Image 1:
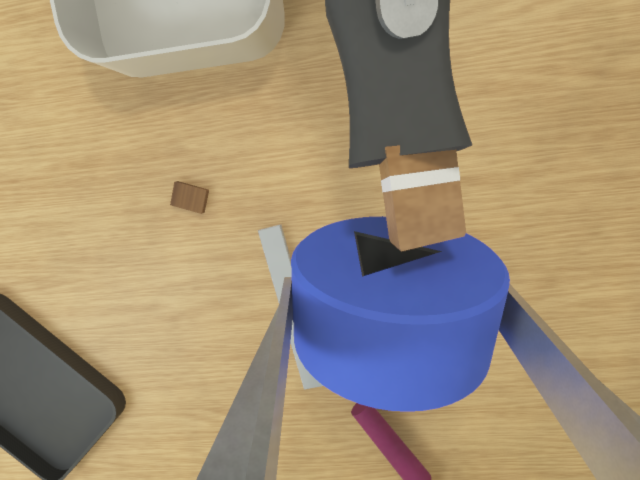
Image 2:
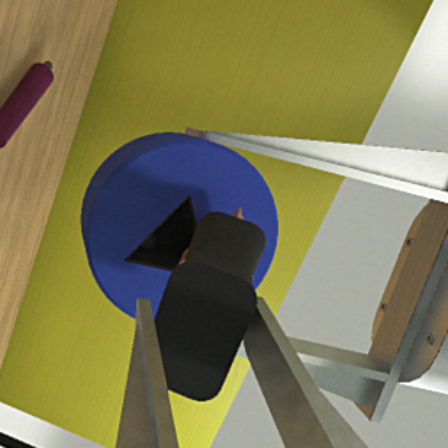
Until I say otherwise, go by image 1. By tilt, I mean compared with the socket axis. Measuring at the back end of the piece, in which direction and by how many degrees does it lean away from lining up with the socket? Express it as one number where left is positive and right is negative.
+13°

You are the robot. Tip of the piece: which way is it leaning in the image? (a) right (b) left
a

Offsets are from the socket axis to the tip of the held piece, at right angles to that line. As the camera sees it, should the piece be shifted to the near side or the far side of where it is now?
the far side

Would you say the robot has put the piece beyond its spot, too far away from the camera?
No

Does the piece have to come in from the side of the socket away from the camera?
No

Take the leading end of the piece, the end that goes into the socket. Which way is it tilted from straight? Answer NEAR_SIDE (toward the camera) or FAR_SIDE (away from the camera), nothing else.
NEAR_SIDE

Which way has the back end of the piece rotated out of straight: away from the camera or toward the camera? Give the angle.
Away from the camera, 18°

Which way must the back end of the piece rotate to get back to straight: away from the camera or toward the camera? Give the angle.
Toward the camera, 18°

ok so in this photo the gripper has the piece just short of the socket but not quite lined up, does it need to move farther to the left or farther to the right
farther to the left
